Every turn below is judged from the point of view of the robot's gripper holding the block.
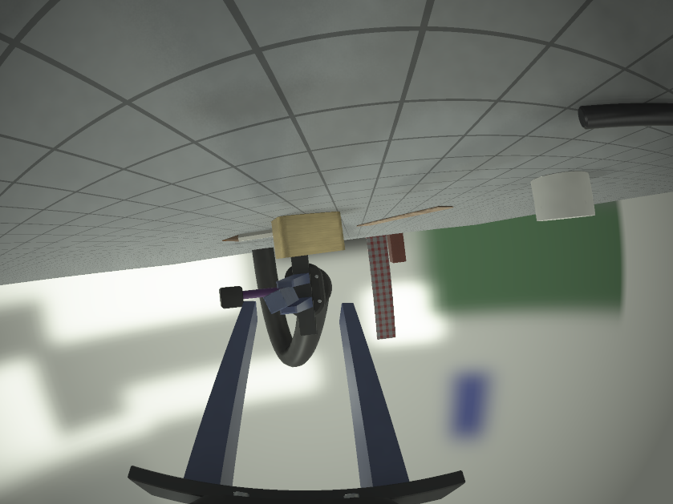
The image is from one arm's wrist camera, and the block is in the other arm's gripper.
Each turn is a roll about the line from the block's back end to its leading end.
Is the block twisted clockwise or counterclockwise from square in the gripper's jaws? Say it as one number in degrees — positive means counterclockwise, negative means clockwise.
-19
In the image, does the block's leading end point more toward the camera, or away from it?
Toward
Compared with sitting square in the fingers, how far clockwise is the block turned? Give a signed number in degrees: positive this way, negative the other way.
19
